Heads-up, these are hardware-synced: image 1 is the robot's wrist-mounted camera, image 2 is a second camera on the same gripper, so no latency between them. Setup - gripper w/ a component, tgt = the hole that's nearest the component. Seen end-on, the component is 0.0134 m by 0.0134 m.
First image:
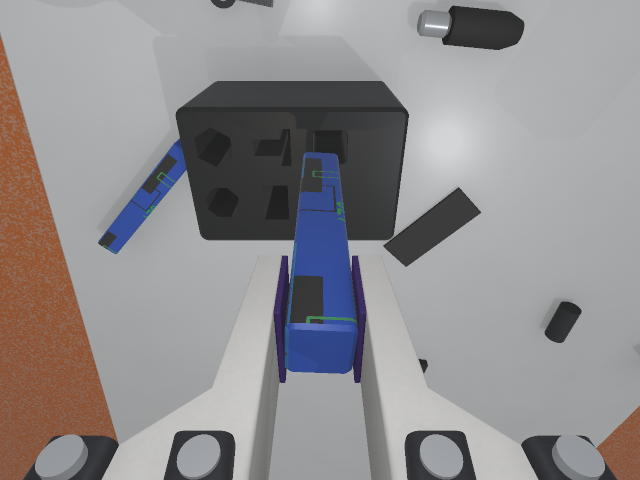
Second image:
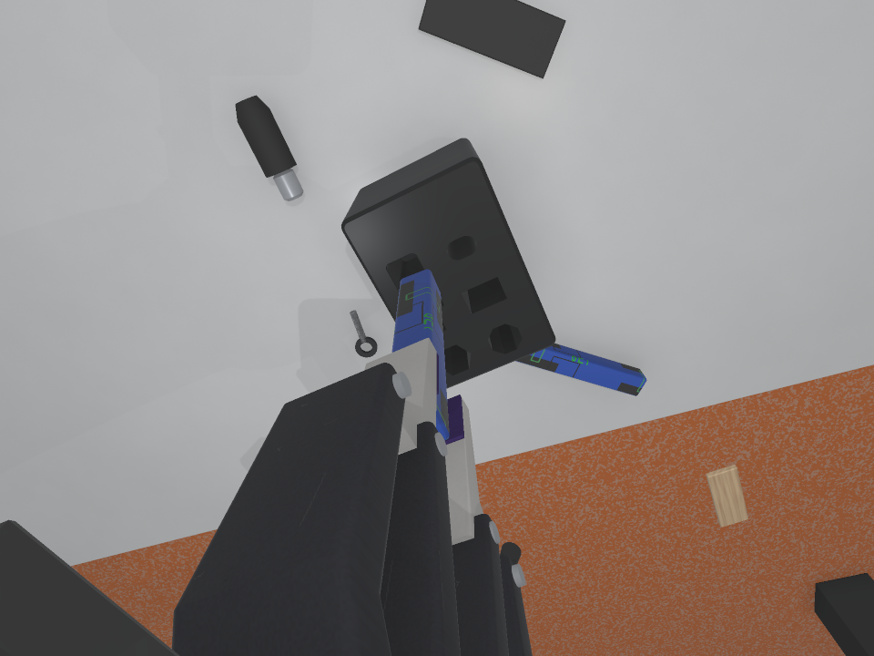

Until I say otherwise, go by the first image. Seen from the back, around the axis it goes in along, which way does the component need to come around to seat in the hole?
Counterclockwise
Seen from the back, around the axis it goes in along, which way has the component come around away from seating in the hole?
Clockwise
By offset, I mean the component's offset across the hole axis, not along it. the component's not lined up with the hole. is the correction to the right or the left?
to the right
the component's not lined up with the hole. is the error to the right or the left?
to the left
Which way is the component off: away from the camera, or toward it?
away
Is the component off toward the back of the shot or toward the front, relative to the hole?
Toward the back
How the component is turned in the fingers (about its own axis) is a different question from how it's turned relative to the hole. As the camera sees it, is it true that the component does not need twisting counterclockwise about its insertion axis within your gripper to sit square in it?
No
